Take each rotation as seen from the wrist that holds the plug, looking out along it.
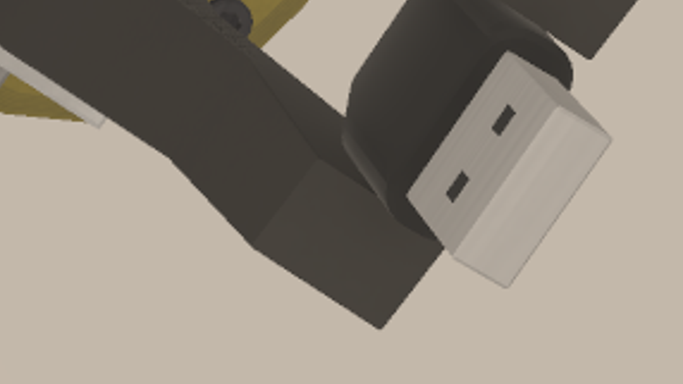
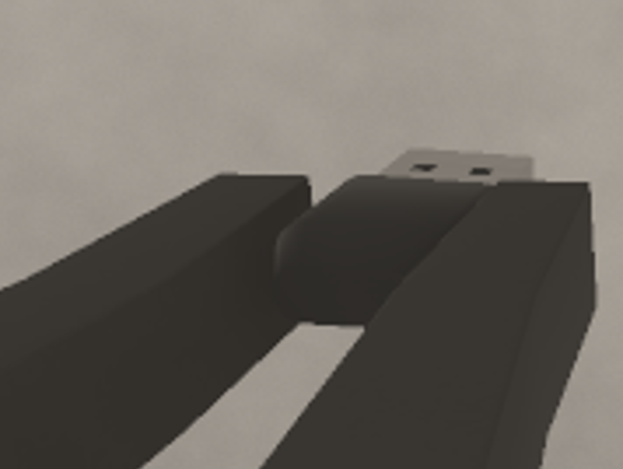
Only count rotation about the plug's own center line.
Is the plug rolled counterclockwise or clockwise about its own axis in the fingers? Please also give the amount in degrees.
3° clockwise
